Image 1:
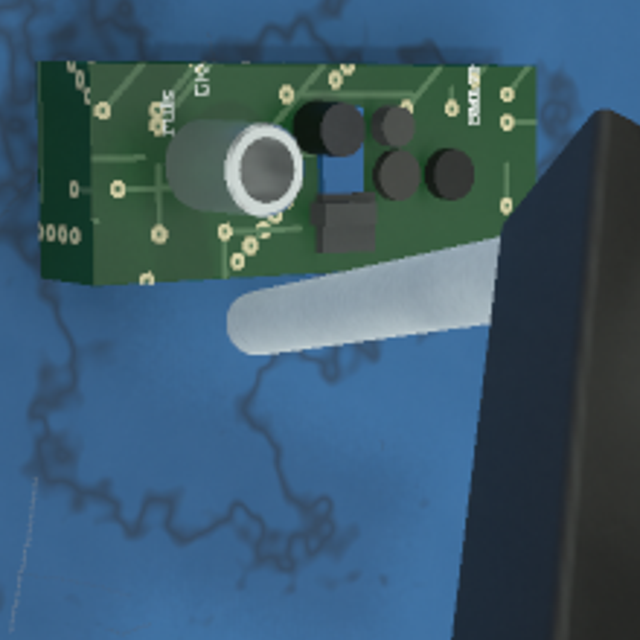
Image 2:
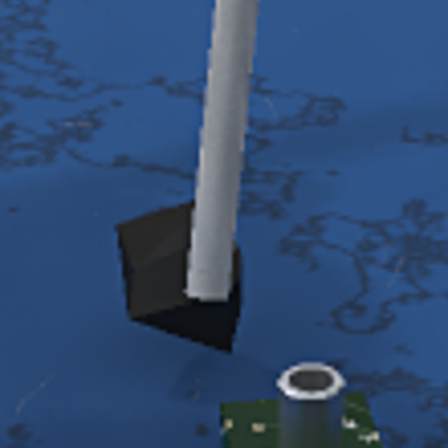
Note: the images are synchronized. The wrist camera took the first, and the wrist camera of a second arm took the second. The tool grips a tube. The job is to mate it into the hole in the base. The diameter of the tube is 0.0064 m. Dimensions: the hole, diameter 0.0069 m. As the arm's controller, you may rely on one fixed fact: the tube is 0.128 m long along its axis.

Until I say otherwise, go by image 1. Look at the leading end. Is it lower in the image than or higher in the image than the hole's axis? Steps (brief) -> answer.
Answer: Leading end at x=257, y=323, hole at x=267, y=170
Gap along the axis ≈ 10.9 mm
Pushed straight in, it lands at x=197, y=314
Its miss has a component of 151.4 px toward the bottom of the picture
Scale that way ≈ 9.63 px/mm
Offset = 151.4 / 9.63 = 15.7 mm
Answer: lower
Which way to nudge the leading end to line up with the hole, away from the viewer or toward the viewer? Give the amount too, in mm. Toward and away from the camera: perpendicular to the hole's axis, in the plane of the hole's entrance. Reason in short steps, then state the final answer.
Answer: Image 1: leading end at x=257, y=323, hole at x=267, y=170
Image 2: leading end at x=207, y=295, hole at x=311, y=379
Let g be the gap along the axis, d the offset away from image 1's camera, and s the offset downward in image 1
s ≈ 15.7 mm
In image 1 it looks 0.1 mm out along the axis: 0.56 g + 0.82 d - 0.04 s = 0.1
In image 2 it looks 12.5 mm out along the axis: 0.84 g - 0.54 d - 0.01 s = 12.5
Solving: g = 10.9 mm, d = -6.5 mm
Answer: 6.5 mm away
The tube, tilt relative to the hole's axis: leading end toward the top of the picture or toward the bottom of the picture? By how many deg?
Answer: 6 degrees down
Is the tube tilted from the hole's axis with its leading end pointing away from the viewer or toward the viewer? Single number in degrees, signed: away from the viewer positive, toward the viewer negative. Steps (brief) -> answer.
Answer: If it were straight, the tube would be seen about 34° from end-on
It's seen about 15° from end-on
Its back end leans 34 - 15 = 19° toward the viewer, so its leading end points away from the viewer
Answer: 19
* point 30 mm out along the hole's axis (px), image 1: x=444, y=185
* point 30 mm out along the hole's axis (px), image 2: x=313, y=202
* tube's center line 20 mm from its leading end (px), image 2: x=220, y=164
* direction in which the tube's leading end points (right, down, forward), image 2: [-0.11, 0.98, 0.14]
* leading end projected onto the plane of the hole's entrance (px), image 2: x=208, y=356
